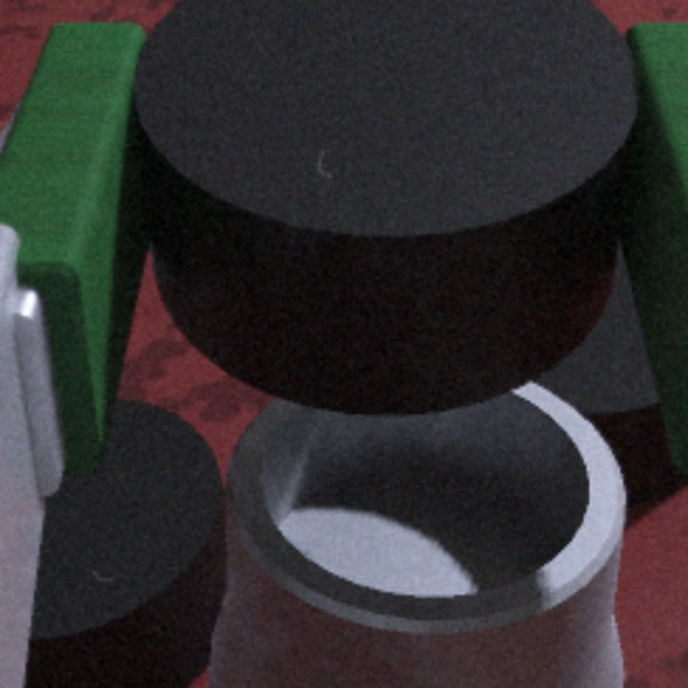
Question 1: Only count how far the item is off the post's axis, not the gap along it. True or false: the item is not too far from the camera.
False

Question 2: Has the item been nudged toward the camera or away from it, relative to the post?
Away from it

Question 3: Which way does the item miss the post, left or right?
left

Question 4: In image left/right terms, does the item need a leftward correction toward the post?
No

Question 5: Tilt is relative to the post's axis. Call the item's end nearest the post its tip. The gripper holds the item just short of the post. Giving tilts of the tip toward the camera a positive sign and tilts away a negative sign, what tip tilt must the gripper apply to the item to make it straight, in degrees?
+9°

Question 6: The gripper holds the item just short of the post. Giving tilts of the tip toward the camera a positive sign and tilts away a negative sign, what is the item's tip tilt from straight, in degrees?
-9°
